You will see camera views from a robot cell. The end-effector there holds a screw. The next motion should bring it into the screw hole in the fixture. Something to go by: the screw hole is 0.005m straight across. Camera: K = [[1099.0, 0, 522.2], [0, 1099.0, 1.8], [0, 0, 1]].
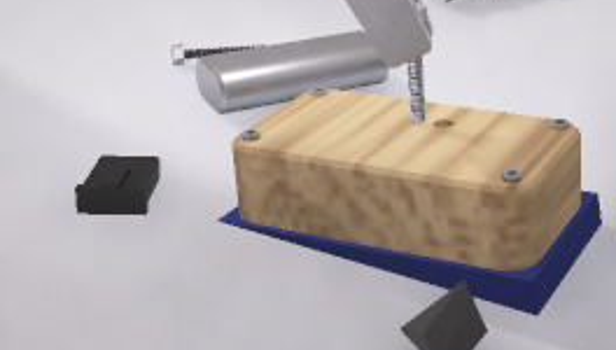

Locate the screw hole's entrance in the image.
[443, 122]
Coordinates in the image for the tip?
[418, 119]
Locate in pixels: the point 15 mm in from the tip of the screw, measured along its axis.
[414, 64]
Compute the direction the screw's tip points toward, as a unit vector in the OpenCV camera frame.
[0.02, 0.94, 0.33]
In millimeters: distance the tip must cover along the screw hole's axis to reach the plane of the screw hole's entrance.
0.8 mm
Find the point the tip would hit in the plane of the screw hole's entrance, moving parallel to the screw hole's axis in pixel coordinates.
[418, 122]
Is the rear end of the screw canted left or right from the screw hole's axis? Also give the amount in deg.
0°
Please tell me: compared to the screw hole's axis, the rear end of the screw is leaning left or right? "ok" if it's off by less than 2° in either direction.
ok
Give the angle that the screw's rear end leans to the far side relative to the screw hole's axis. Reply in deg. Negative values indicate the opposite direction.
-3
